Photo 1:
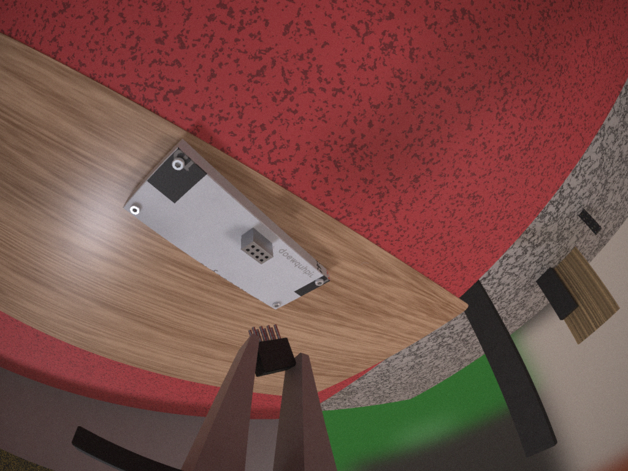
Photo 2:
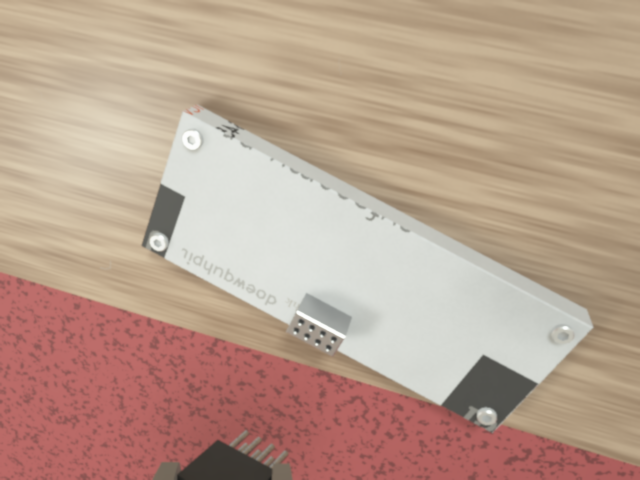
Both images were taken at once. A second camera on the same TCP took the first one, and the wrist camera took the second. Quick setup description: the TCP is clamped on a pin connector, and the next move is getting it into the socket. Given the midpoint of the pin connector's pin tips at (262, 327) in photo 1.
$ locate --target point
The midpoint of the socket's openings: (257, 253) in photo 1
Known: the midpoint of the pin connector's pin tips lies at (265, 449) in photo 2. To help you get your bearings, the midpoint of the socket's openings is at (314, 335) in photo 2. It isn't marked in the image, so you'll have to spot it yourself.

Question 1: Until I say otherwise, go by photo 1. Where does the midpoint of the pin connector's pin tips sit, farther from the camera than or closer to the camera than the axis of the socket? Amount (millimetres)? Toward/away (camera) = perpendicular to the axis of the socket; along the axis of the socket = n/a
0.3 mm closer
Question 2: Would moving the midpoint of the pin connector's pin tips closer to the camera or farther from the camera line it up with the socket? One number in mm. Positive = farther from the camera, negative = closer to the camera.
0.3
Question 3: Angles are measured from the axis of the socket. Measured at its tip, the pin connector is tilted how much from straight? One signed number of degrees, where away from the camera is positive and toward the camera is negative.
-13°
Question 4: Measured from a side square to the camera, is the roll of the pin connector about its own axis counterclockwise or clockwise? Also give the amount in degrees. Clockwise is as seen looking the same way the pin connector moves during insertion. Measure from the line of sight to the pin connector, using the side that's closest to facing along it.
32° clockwise
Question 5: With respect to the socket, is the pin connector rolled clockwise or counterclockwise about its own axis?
Counterclockwise
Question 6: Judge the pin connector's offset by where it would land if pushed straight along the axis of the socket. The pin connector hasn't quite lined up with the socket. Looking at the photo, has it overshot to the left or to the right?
It has overshot to the right.
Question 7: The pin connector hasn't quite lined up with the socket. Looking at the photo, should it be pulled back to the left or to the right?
It should be pulled back to the left.
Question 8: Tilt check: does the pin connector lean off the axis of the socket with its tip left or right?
Left
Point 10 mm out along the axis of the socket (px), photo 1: (257, 268)
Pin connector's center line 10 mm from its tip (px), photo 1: (269, 350)
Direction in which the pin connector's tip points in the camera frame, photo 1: [-0.35, -0.80, 0.49]
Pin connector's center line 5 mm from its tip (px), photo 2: (251, 463)
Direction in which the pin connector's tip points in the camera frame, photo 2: [0.53, -0.29, 0.80]
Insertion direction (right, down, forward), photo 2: [0.25, -0.44, 0.86]
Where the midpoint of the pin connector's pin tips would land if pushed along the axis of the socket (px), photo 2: (313, 336)
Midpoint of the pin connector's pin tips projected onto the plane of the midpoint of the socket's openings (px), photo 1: (258, 253)
